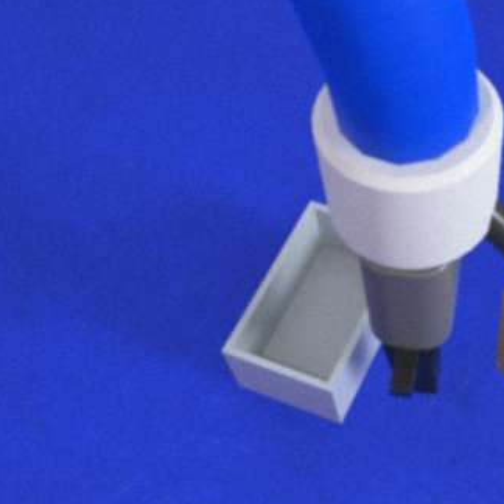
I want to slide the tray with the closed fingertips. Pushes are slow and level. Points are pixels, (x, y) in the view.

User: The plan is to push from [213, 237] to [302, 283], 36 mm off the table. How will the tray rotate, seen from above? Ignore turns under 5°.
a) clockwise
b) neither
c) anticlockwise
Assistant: b
